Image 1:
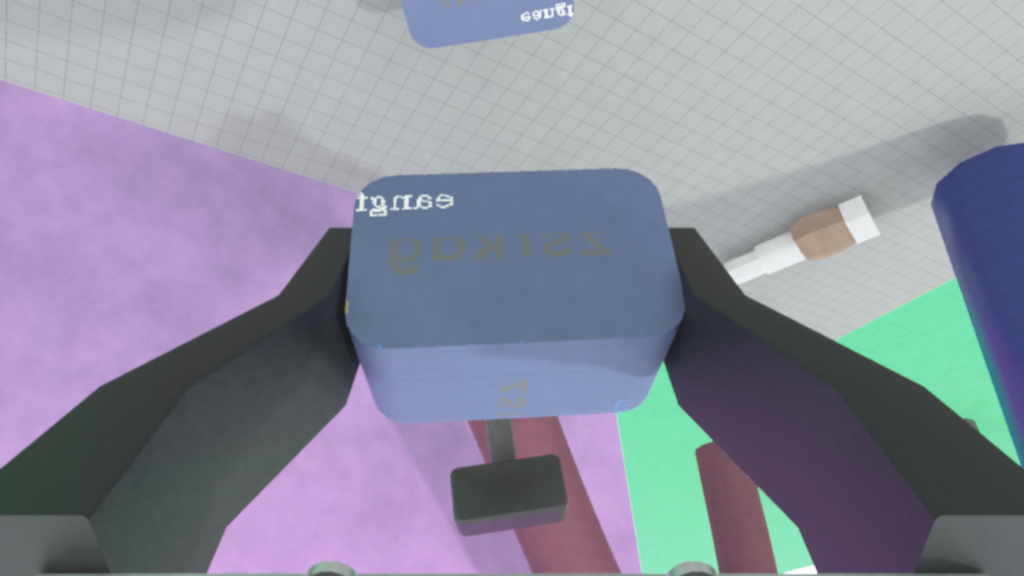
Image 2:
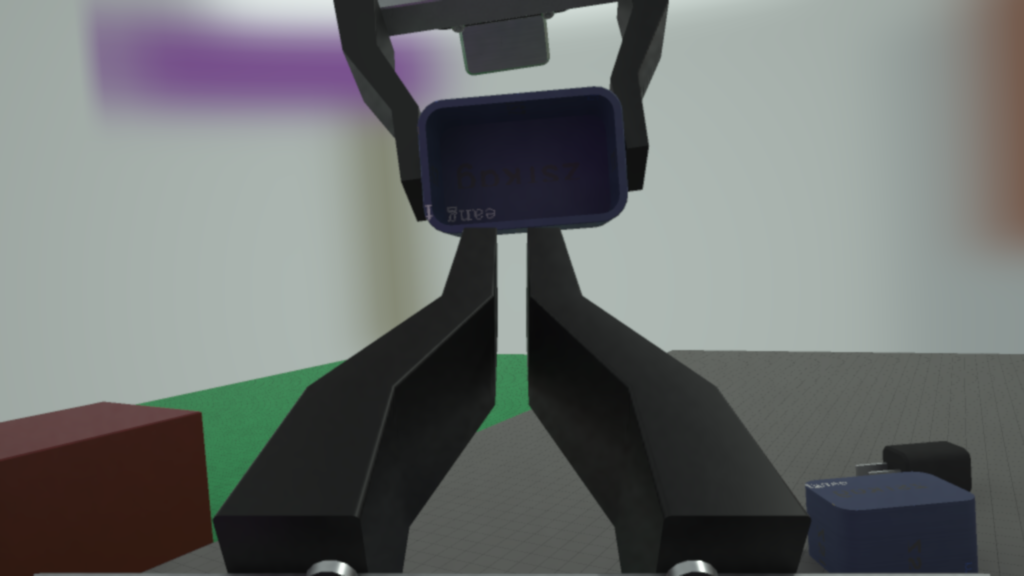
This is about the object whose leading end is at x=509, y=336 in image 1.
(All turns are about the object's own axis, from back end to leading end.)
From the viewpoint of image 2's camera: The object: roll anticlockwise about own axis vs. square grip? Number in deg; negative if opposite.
-4
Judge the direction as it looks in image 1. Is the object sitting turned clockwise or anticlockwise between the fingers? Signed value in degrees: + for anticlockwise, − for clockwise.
4
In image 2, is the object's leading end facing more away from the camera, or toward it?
Toward
